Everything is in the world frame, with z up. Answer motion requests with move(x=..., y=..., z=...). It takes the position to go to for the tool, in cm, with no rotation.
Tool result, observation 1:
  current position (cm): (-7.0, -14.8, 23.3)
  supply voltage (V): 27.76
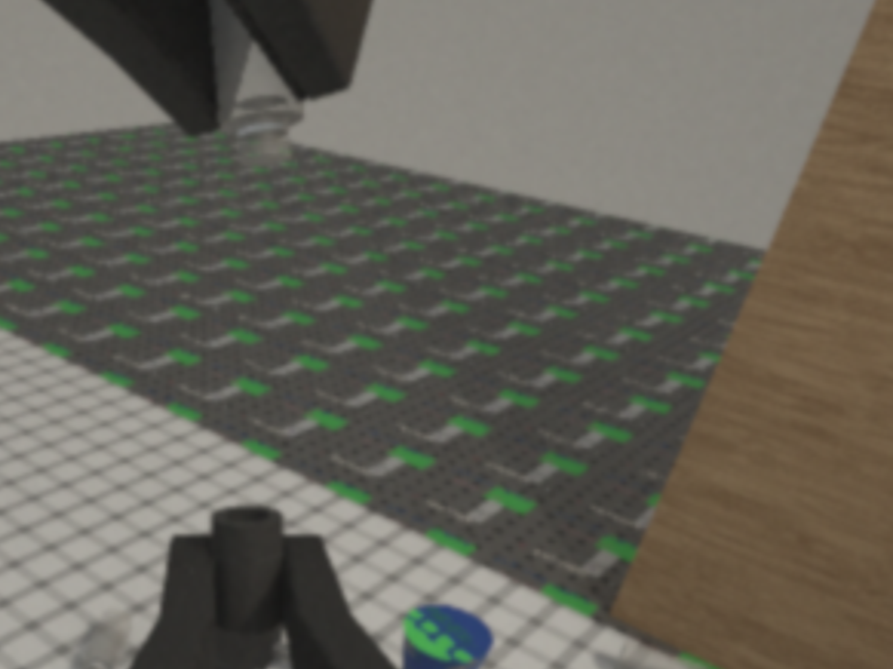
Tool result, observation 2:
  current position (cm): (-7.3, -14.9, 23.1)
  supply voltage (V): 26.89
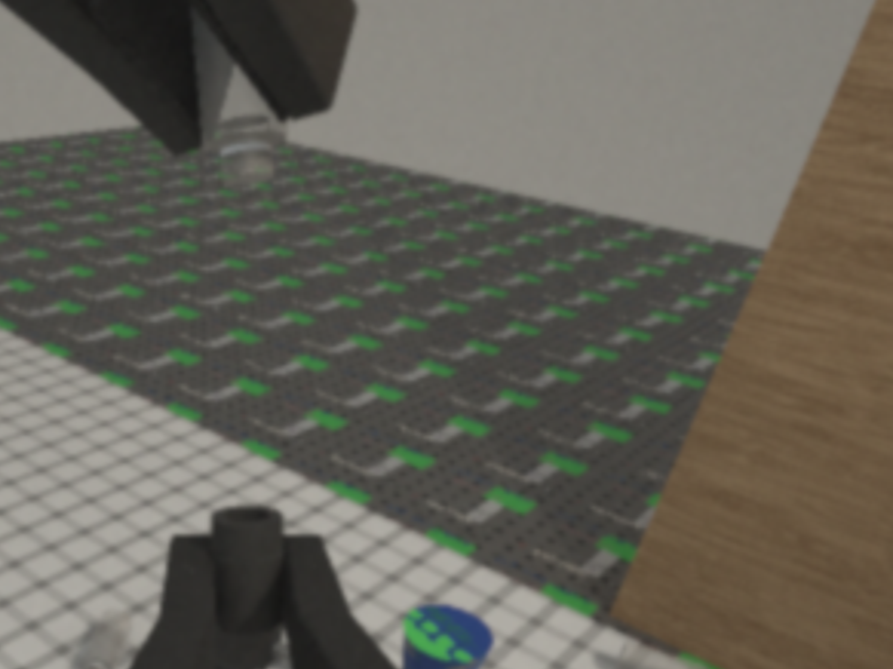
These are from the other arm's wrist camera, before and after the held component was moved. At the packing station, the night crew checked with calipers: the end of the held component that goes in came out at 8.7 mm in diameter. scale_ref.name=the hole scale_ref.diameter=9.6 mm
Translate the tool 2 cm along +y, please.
move(x=-7.3, y=-12.9, z=23.1)

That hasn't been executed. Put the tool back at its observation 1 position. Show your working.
Now at (-7.3, -14.9, 23.1)
Move by (0.3, 0.1, 0.2)
x: -7.3 + 0.3 = -7.0
y: -14.9 + 0.1 = -14.8
z: 23.1 + 0.2 = 23.3
Final answer: move(x=-7.0, y=-14.8, z=23.3)
